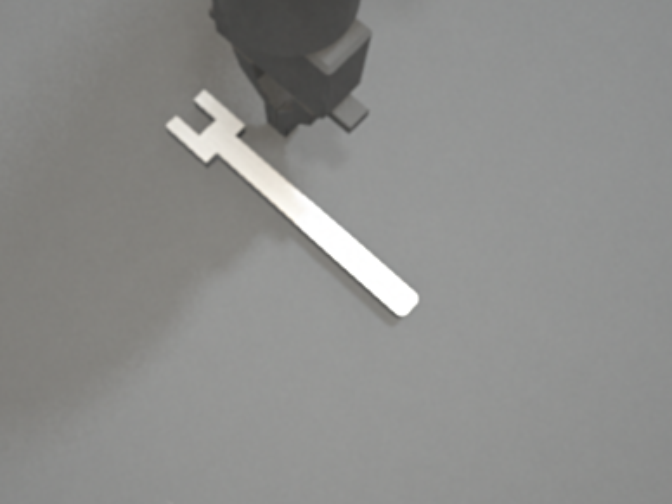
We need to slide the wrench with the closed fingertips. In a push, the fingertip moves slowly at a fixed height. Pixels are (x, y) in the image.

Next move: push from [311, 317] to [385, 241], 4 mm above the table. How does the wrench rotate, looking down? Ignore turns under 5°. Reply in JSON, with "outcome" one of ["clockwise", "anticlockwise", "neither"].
{"outcome": "anticlockwise"}
